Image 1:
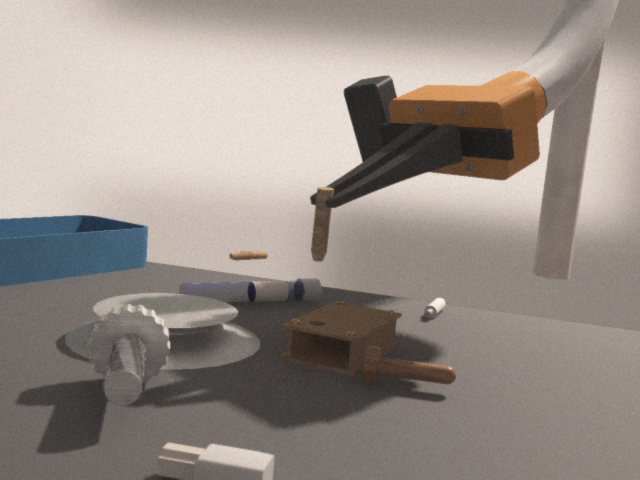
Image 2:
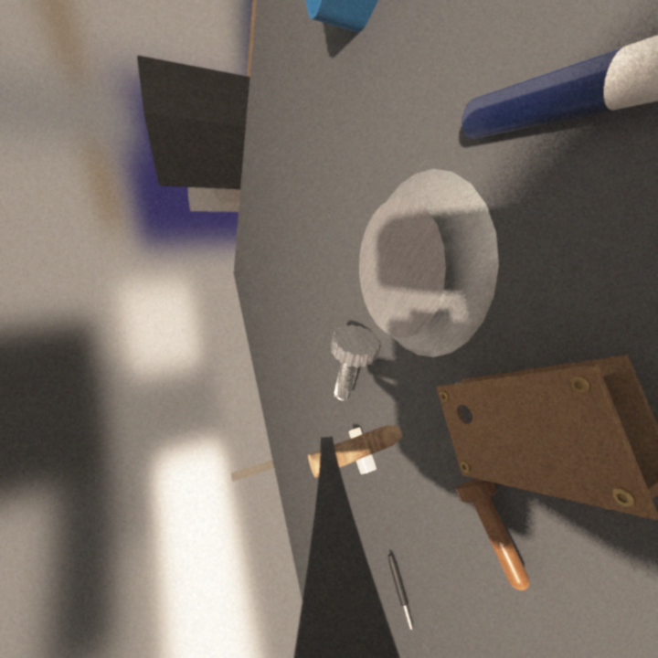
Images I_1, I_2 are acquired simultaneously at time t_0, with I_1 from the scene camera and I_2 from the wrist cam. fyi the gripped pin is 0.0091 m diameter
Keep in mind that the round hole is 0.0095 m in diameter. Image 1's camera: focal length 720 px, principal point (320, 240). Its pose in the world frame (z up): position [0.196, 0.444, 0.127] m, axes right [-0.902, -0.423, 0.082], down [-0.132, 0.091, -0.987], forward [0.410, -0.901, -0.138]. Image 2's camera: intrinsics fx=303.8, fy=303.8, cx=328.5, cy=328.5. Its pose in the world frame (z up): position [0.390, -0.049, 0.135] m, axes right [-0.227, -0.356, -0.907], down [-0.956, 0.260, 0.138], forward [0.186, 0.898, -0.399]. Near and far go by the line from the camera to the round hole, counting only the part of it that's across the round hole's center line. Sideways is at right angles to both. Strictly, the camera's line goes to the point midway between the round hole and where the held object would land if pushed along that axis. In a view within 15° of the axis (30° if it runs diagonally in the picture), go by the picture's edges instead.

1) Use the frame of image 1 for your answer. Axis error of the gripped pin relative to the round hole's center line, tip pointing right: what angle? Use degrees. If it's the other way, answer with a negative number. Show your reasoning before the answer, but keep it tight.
Tip at (317, 260)
30 mm back along its center line: (323, 208)
If it were straight, that would be at (322, 208)
The difference has a component of 1.2 px right
At about 1.78 px/mm, that's 1.2 / 1.78 = 0.7 mm
Its rear end leans asin(0.7 / 30) = 1° that way, so its tip points left
=> -1
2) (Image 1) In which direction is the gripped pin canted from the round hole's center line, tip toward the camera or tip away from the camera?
Away
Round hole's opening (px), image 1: (317, 323)
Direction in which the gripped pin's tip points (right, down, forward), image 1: [-0.10, 0.96, 0.24]
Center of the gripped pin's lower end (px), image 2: (398, 431)
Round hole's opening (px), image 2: (464, 414)
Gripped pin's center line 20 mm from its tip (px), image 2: (359, 447)
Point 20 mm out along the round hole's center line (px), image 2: (433, 425)
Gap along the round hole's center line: 37.3 mm
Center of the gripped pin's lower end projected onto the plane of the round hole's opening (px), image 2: (459, 411)
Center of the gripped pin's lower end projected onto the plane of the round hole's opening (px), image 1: (312, 323)
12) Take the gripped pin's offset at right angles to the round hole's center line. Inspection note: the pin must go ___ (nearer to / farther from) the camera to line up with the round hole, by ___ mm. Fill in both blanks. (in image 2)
Nearer to, 2.6 mm
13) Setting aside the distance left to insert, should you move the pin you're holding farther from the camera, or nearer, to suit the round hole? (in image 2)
Nearer
